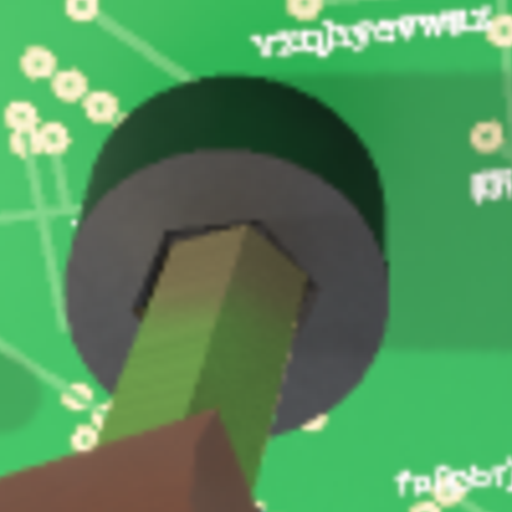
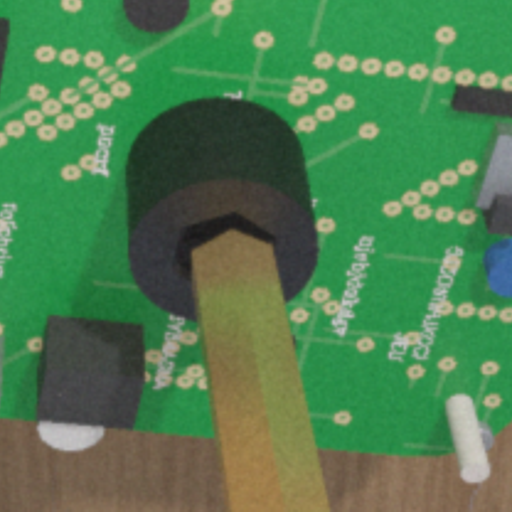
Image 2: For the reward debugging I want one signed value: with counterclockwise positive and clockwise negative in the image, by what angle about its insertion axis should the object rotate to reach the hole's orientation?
-11.0°

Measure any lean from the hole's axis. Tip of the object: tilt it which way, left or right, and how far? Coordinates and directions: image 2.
3.1° to the right

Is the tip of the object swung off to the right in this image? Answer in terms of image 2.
No.

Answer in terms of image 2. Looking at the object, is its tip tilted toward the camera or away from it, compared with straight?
away

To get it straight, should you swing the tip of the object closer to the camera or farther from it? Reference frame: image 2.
closer

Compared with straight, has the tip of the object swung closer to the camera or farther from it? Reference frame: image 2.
farther

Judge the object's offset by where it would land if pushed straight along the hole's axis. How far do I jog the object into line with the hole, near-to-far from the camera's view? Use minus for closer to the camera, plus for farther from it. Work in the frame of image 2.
-0.8 mm

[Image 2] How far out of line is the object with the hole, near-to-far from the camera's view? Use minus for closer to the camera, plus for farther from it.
+0.8 mm
